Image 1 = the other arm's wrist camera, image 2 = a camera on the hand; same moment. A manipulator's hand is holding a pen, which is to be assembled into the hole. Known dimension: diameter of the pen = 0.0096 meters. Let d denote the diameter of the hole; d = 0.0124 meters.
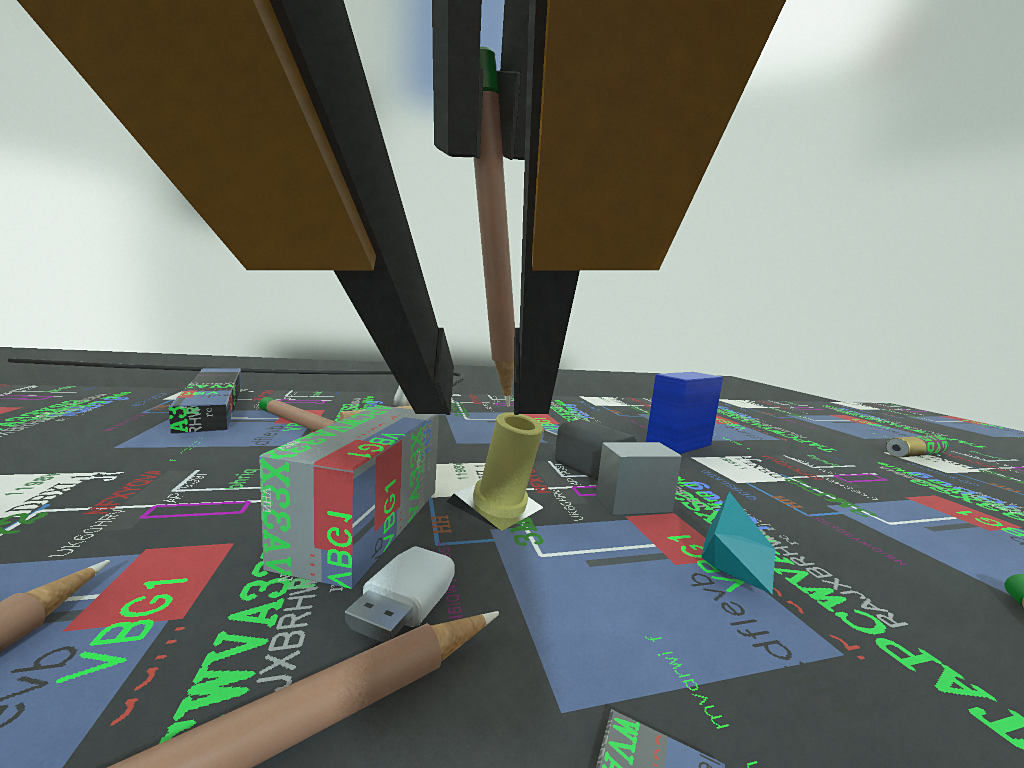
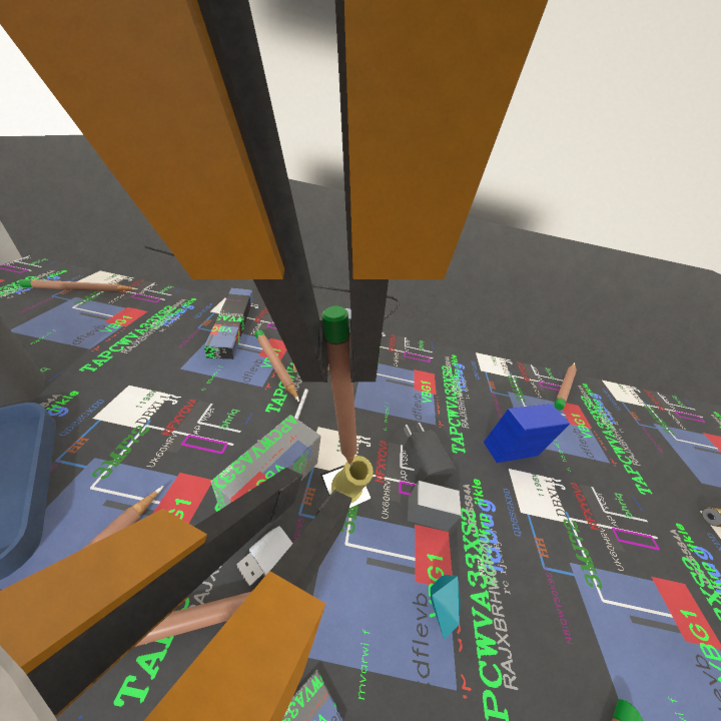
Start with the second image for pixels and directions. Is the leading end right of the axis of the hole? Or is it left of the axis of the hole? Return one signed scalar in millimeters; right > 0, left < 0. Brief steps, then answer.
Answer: Leading end at (350, 465), hole at (359, 470)
Gap along the axis ≈ 6.8 mm
Pushed straight in, it lands at (348, 469)
Its miss has a component of 10.8 px left
Scale that way ≈ 1.51 px/mm
Offset = 10.8 / 1.51 = 7.2 mm
Answer: -7.2

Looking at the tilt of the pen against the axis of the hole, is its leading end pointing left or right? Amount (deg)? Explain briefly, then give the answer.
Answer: Leading end at (350, 465)
50 mm back along its center line: (345, 418)
If it were straight, that would be at (373, 431)
The difference has a component of 26.6 px left
At about 1.94 px/mm, that's 26.6 / 1.94 = 13.7 mm
Its rear end leans asin(13.7 / 50) = 16° that way, so its leading end points right
Answer: 16° right

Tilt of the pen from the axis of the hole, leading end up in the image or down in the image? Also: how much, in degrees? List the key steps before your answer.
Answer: Leading end at (350, 465)
50 mm back along its center line: (345, 418)
If it were straight, that would be at (373, 431)
The difference has a component of 11.7 px up in the image
At about 1.81 px/mm, that's 11.7 / 1.81 = 6.5 mm
Its rear end leans asin(6.5 / 50) = 7° that way, so its leading end points down in the image
Answer: 7° down
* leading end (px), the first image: (508, 406)
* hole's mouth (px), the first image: (520, 422)
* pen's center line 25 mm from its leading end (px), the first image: (503, 343)
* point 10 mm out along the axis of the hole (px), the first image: (526, 399)
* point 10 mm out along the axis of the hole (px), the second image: (363, 464)
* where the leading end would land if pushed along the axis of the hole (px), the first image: (504, 422)
